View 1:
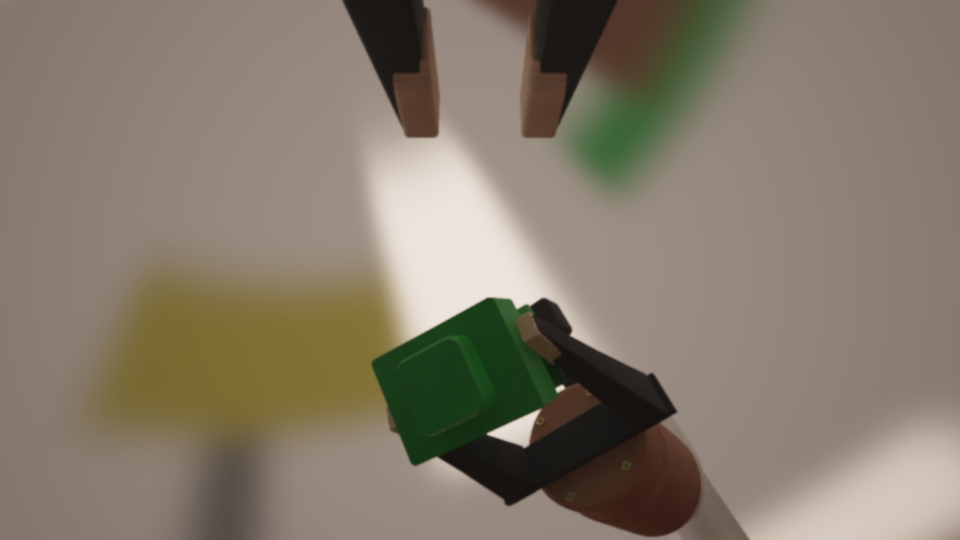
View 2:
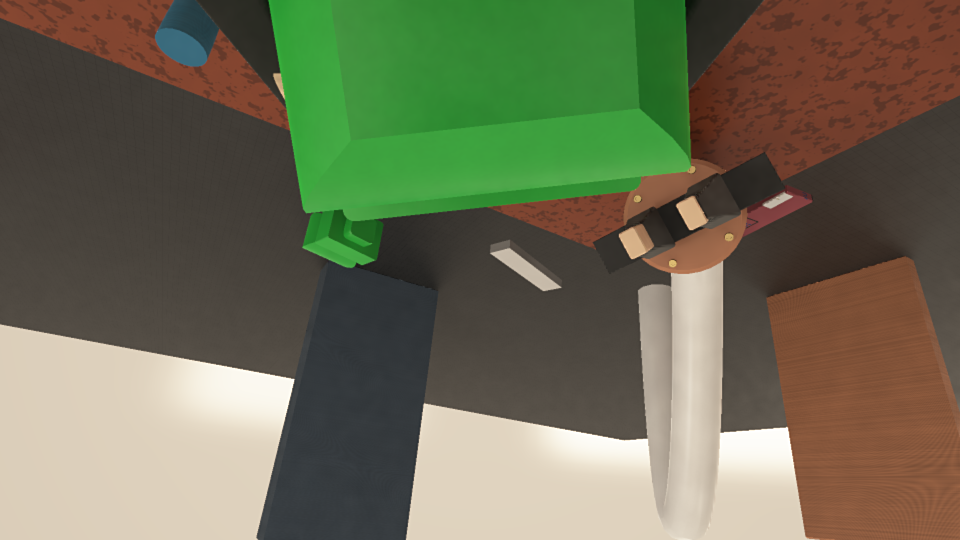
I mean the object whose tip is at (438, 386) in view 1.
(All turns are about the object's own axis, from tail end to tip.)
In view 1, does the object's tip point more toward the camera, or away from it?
toward

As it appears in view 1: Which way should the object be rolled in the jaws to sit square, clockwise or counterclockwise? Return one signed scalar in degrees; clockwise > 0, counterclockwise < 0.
-6
